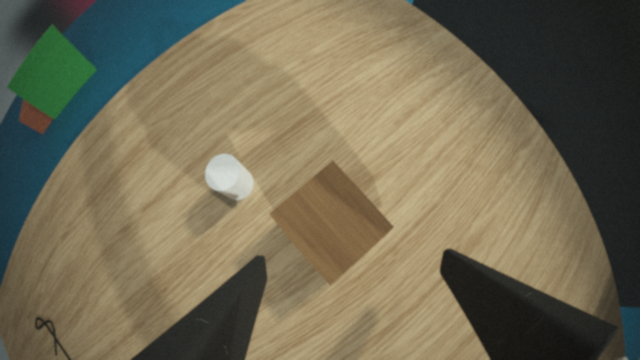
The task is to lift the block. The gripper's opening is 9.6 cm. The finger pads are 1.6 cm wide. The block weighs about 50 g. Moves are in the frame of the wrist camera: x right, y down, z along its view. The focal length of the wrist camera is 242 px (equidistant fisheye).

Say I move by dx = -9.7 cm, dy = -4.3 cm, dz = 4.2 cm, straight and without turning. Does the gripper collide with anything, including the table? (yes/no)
yes

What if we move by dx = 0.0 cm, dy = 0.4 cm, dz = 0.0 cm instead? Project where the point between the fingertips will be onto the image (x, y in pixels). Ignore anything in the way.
(357, 275)

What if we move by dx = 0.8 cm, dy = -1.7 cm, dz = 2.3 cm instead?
(366, 228)

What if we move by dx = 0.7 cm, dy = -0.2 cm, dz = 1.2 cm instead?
(366, 256)
